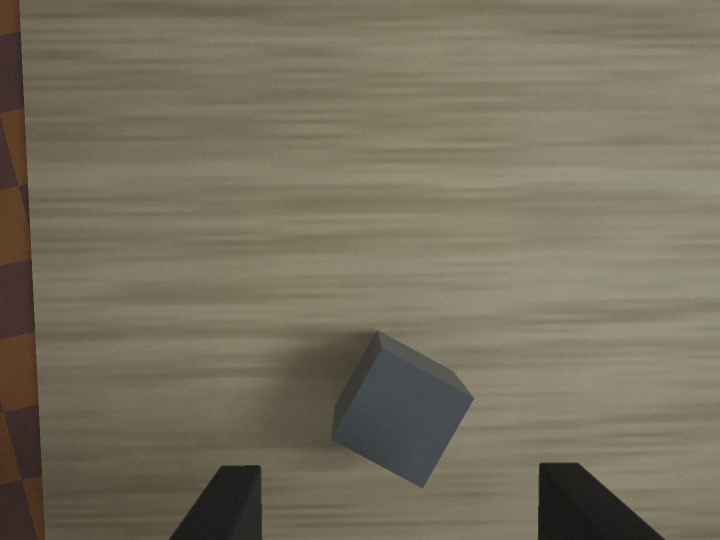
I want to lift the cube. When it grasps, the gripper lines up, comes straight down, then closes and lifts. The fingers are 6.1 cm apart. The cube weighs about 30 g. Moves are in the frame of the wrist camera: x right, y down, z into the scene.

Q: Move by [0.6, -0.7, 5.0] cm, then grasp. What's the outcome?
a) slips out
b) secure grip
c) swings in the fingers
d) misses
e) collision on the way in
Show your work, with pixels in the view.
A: Open fingertips: [310, 416] and [501, 415]
Their height above the table: 2.6 cm
Way in: clear.
The fingers overlap it by 0.6 cm from their tips.
Width at the pads: 4.3 cm
Once gripped, the pads press on it head-on.
Weight: about 30 g
Center of mass: [398, 402], 0.2 cm horizontally from the middle of where it's gripped
The pads can hold that.
Answer: b

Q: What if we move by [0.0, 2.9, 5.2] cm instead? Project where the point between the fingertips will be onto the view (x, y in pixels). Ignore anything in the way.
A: [387, 526]

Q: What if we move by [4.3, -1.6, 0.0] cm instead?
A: [593, 441]

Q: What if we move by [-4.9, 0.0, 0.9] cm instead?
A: [190, 495]

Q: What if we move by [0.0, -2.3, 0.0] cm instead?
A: [400, 409]

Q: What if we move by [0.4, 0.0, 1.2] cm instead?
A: [414, 489]

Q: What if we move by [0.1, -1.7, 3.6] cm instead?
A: [394, 395]

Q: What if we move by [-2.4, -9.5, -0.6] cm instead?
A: [289, 73]
